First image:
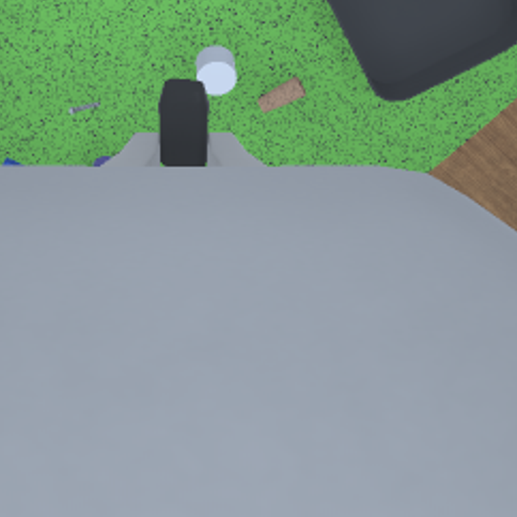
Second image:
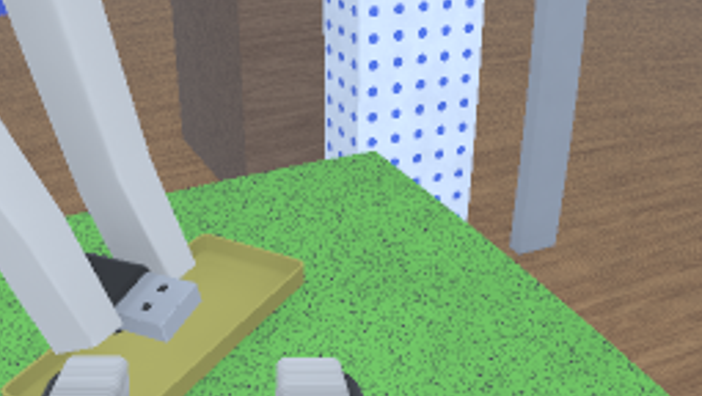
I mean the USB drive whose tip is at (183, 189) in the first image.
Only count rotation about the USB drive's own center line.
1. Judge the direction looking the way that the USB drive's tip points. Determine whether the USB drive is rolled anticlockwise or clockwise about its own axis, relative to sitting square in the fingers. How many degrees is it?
11° clockwise
